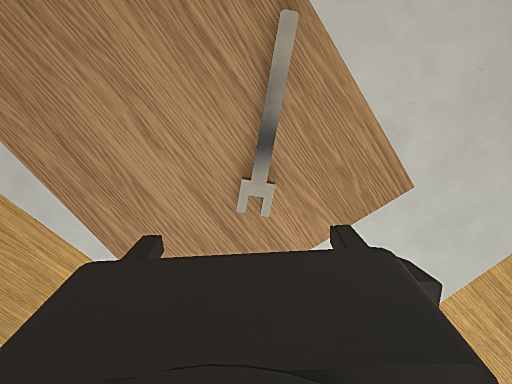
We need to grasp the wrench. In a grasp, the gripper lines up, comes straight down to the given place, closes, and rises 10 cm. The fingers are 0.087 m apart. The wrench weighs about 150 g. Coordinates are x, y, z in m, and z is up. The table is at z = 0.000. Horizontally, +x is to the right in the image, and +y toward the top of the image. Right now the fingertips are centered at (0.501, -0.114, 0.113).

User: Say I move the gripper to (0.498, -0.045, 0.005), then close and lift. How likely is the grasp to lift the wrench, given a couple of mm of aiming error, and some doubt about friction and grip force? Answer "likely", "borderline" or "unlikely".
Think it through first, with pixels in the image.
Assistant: Open fingertips: (191, 97) and (302, 90)
Their height above the table: 0.005 m
Way in: clear.
The fingers overlap it by 0.003 m from their tips.
Width at the pads: 0.012 m
Once gripped, the pads press on it head-on.
Weight: about 150 g
Center of mass: (267, 132), 0.032 m horizontally from the middle of where it's gripped
The pads can hold that.
Answer: likely
